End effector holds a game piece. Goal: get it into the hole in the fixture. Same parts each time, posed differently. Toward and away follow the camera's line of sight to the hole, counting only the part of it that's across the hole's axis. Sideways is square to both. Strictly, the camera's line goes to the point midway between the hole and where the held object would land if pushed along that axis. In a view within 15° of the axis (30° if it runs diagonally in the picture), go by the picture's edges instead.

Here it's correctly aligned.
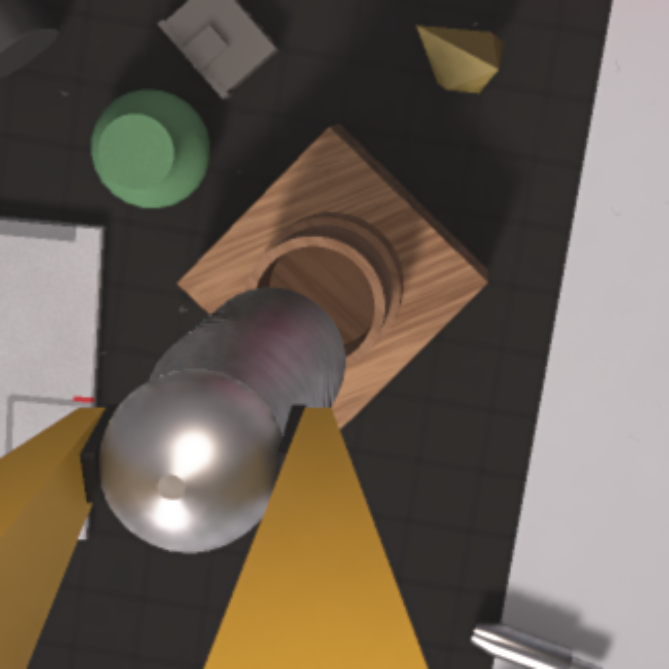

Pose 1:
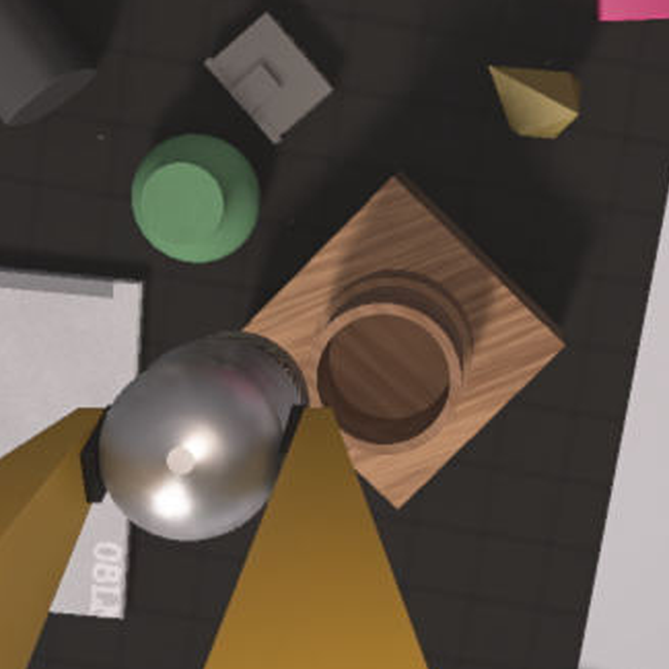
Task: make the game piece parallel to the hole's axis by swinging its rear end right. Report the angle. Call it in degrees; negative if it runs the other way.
-6
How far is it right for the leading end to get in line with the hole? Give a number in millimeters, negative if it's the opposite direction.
25
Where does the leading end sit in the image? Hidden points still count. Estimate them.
[234, 404]
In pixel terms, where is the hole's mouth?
[383, 379]
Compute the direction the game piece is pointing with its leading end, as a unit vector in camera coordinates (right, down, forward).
[-0.11, 0.01, 0.99]

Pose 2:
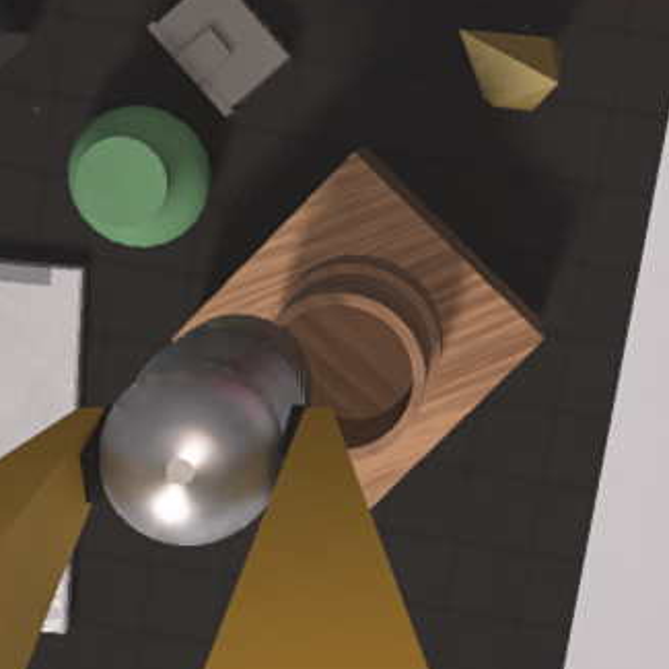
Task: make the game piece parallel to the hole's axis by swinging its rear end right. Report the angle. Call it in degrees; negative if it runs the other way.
-6
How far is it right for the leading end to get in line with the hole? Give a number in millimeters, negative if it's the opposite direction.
19
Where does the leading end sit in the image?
[238, 387]
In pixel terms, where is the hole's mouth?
[338, 378]
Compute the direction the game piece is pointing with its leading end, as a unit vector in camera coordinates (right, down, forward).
[-0.10, -0.05, 0.99]

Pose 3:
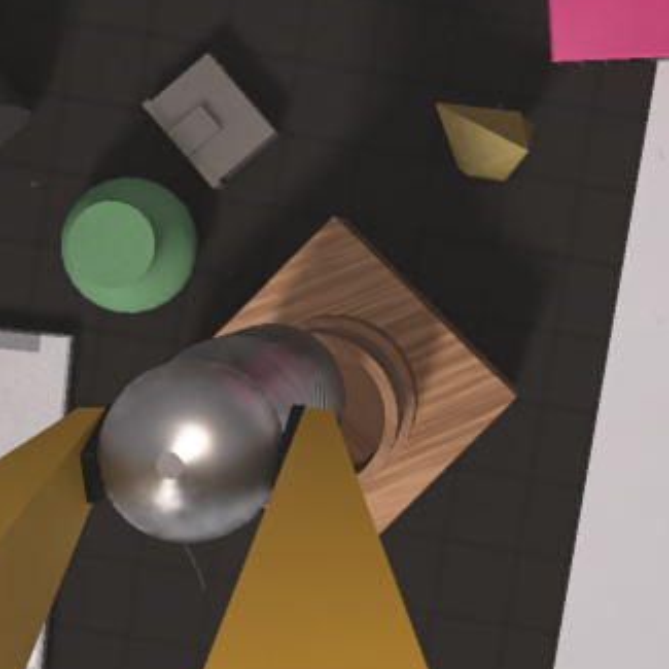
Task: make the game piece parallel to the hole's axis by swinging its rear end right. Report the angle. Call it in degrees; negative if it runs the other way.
0
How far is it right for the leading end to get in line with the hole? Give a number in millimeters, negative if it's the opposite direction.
6
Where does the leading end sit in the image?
[272, 397]
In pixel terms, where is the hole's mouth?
[313, 417]
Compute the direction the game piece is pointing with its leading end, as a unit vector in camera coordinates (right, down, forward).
[0.00, -0.02, 1.00]

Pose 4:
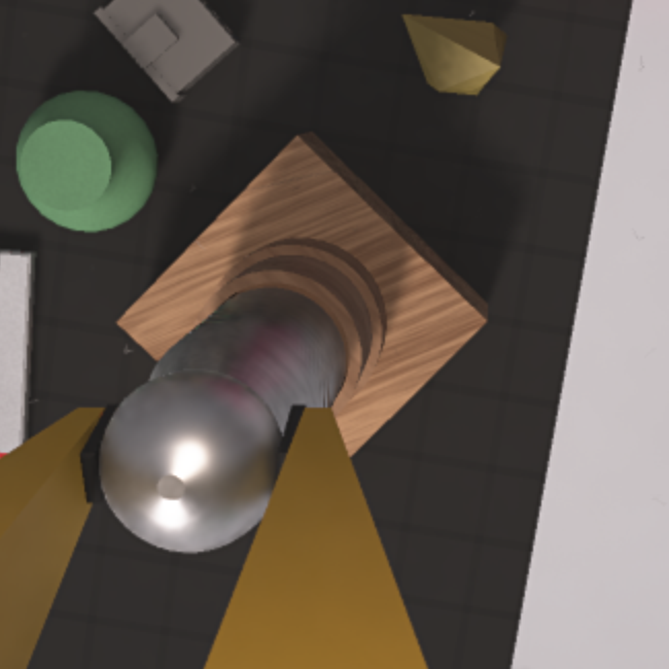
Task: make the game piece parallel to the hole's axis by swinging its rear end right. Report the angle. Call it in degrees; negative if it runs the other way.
0
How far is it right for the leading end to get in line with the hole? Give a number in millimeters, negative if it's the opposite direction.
0
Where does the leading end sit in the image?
[272, 360]
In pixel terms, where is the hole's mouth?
[275, 356]
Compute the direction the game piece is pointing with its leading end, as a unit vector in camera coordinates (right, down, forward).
[0.00, -0.15, 0.99]

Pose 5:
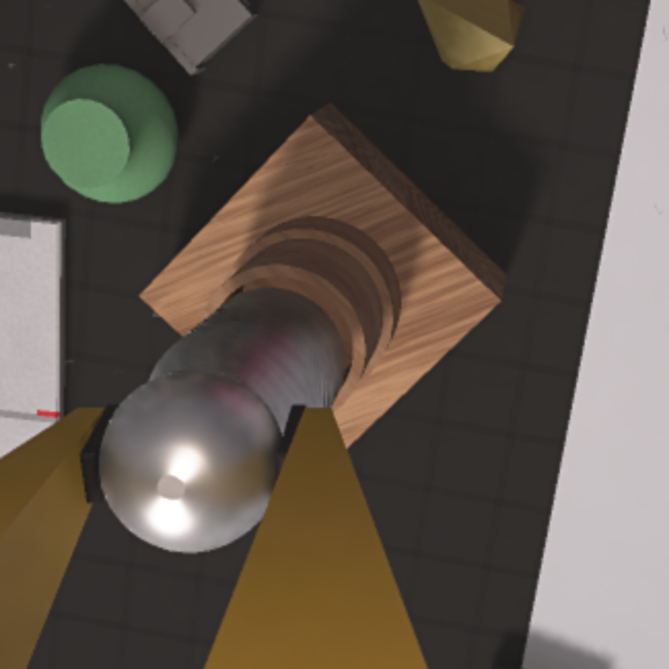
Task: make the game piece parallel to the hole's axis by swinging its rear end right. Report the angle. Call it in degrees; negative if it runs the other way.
-4
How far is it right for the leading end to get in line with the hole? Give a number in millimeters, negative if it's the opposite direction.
0
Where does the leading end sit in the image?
[271, 360]
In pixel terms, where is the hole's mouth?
[281, 347]
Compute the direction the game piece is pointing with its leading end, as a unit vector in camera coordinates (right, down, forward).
[0.00, -0.15, 0.99]

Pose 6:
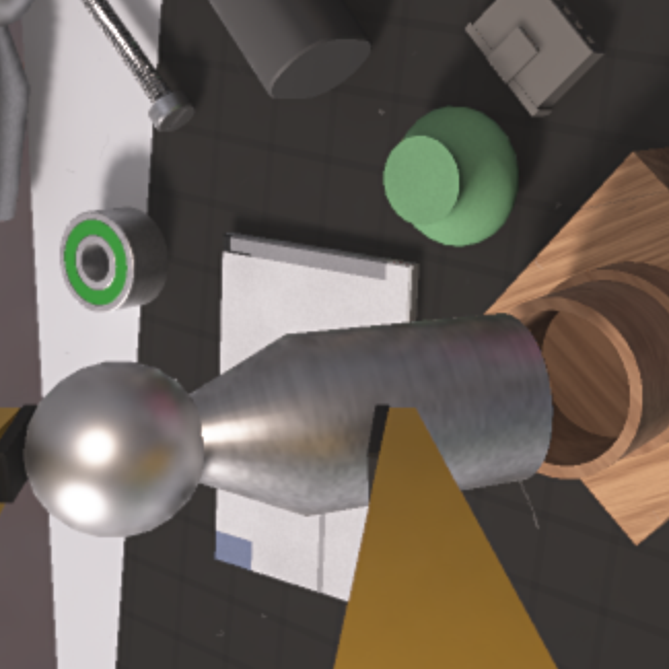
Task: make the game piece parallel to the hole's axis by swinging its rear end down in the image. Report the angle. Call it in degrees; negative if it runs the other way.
14
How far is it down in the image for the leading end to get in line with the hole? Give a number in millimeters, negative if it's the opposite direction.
2
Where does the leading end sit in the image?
[511, 396]
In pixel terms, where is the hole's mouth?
[556, 388]
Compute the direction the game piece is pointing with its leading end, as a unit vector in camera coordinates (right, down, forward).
[0.88, -0.07, 0.47]

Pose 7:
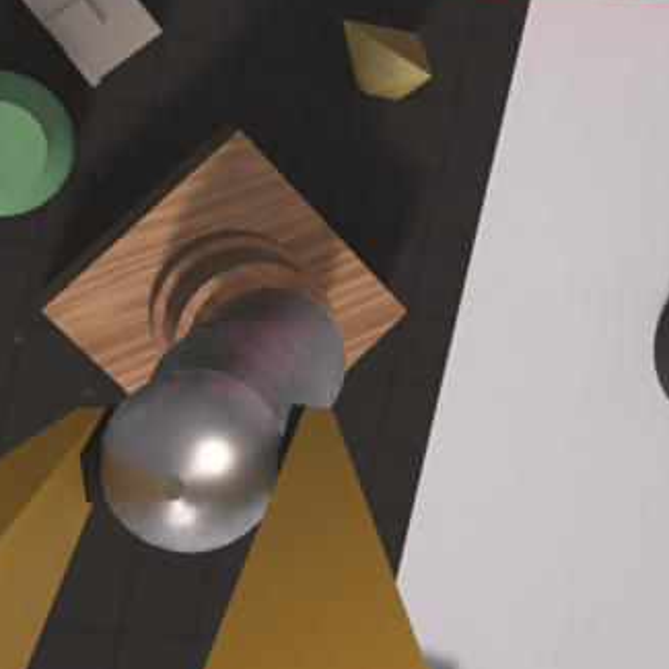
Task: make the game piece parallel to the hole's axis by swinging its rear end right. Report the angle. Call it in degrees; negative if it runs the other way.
20
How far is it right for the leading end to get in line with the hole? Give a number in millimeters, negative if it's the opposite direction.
0
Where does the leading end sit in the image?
[271, 360]
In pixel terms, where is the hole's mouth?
[259, 344]
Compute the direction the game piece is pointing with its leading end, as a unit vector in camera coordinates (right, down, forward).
[0.00, -0.15, 0.99]
